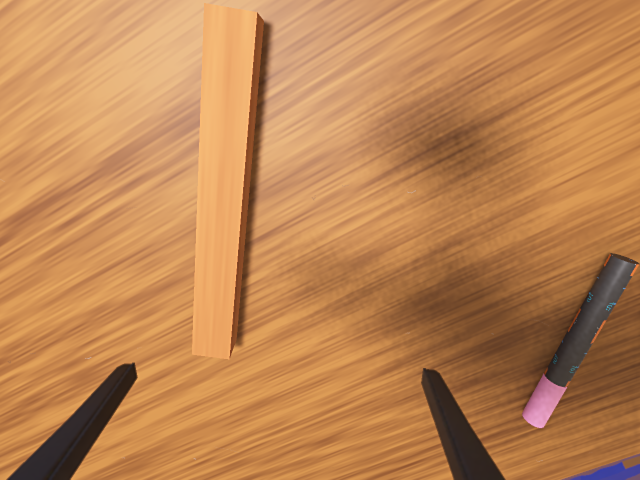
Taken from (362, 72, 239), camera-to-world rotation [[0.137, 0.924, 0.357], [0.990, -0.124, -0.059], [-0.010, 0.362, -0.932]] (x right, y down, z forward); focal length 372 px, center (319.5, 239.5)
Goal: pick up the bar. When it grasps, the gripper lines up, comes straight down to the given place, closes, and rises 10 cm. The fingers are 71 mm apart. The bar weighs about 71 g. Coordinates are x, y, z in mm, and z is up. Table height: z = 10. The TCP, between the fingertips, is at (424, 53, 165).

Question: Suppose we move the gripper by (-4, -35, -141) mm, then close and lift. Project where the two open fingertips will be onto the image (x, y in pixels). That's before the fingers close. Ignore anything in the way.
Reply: (188, 209) and (305, 211)

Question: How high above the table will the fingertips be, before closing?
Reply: 13 mm

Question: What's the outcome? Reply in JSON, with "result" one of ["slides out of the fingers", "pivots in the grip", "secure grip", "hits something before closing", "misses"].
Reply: {"result": "secure grip"}
